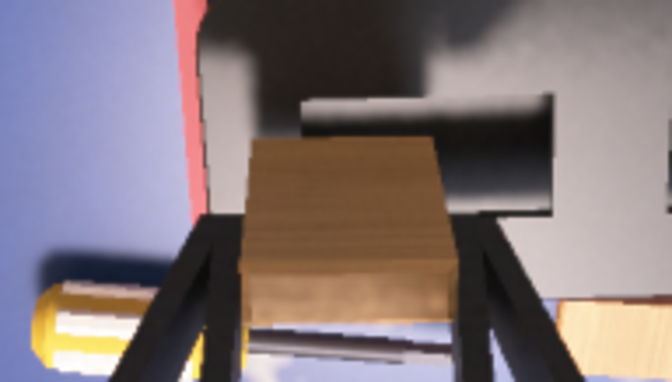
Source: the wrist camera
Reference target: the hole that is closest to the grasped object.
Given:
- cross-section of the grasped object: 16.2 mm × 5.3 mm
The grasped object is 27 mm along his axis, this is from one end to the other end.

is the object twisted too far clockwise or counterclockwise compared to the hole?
clockwise
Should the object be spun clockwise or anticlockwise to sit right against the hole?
anticlockwise
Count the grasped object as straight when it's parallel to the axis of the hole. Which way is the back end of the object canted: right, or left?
It's canted right.
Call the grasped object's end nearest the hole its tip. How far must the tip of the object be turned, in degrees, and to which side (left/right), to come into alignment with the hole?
2 degrees, right
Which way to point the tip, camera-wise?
Toward the camera.
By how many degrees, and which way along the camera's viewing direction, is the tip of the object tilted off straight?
2° away from the camera
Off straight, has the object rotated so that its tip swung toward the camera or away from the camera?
Away from the camera
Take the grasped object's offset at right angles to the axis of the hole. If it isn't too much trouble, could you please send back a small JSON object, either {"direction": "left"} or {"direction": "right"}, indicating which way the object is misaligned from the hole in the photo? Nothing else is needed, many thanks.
{"direction": "left"}
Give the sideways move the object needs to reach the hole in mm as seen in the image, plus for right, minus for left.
+8.0 mm
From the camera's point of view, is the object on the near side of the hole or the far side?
The near side.
